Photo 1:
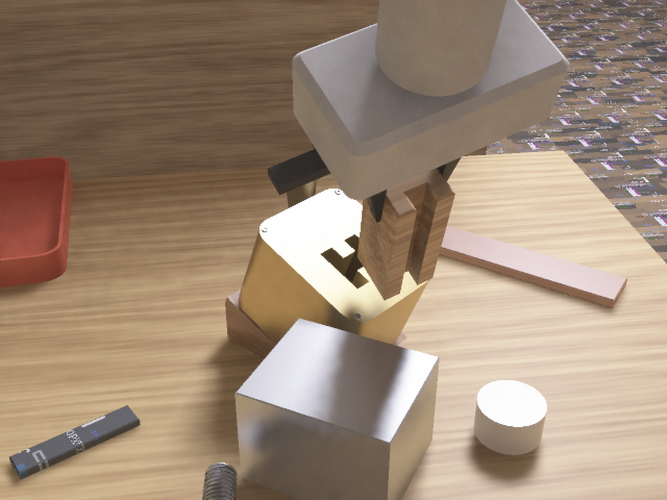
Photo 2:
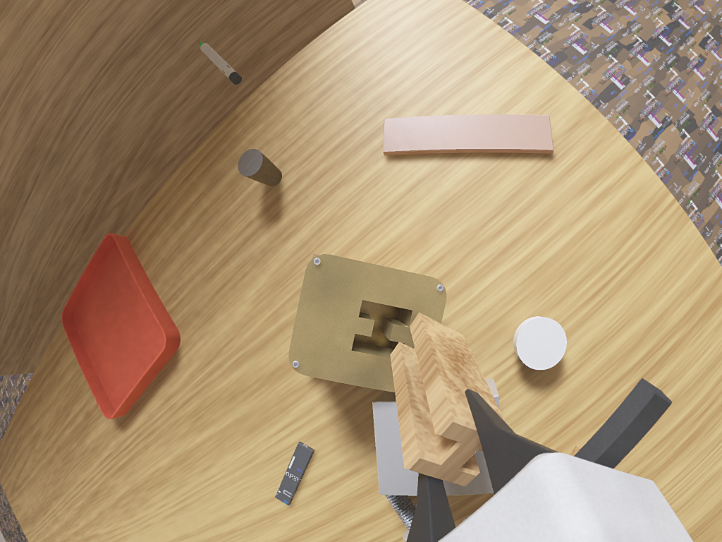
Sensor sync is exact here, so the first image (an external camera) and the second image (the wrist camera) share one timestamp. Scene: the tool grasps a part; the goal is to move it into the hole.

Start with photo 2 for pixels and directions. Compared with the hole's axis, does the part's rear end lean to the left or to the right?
left

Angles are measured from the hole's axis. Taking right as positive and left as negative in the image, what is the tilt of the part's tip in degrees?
4.0°

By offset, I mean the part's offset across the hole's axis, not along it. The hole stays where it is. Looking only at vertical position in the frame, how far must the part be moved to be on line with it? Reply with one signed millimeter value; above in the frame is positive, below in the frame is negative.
+6 mm

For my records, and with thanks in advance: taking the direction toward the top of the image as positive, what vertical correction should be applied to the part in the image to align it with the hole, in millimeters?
+6 mm

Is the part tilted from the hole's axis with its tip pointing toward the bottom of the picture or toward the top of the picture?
up

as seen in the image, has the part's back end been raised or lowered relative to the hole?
it's been lowered.

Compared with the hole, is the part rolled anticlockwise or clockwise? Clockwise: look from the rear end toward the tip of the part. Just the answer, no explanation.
clockwise

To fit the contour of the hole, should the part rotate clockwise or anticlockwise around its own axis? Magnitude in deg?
anticlockwise, 16.1 degrees

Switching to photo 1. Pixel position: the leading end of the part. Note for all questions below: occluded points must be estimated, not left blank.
(394, 268)

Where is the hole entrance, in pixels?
(356, 260)

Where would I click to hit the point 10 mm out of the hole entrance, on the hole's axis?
(361, 248)

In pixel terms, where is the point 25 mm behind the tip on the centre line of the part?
(398, 245)

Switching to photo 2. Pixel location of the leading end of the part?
(426, 344)

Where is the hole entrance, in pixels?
(382, 330)

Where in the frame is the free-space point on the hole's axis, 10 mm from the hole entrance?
(384, 332)

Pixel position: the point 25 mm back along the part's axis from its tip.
(434, 369)

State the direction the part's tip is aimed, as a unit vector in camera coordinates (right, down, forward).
[0.00, -0.33, 0.94]

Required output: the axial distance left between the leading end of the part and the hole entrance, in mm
17 mm

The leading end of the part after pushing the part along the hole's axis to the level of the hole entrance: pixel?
(420, 339)

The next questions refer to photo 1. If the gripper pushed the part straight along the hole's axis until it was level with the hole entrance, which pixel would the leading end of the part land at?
(384, 288)

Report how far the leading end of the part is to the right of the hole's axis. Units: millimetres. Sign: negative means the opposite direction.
+21

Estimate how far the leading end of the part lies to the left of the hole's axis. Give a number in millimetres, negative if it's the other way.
-21

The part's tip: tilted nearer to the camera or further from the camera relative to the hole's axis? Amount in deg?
further, 19.0 degrees

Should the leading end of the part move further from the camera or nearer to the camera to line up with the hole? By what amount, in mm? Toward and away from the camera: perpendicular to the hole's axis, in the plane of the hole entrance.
further, 10 mm
